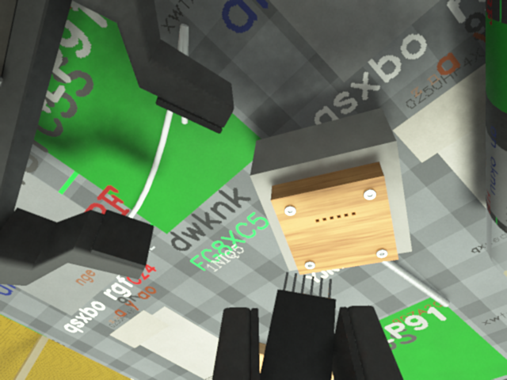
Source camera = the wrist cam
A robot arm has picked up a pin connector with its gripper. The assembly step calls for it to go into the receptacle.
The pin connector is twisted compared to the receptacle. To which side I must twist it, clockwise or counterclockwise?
Counterclockwise

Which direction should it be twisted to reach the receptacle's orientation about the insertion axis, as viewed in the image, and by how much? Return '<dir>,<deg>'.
counterclockwise,18

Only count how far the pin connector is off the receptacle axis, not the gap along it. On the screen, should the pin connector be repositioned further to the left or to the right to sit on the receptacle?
It should be repositioned further to the right.

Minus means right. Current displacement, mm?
9.9 mm

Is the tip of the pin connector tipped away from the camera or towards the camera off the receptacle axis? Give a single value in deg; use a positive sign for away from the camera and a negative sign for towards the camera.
-1

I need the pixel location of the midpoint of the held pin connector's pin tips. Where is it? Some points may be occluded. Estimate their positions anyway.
(308, 276)

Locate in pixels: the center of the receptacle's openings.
(335, 217)

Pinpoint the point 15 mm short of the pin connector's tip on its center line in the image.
(302, 320)

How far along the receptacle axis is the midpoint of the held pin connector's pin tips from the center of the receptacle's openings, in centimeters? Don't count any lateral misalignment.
2.69 cm

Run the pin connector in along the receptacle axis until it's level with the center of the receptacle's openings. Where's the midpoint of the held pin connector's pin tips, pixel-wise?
(306, 217)
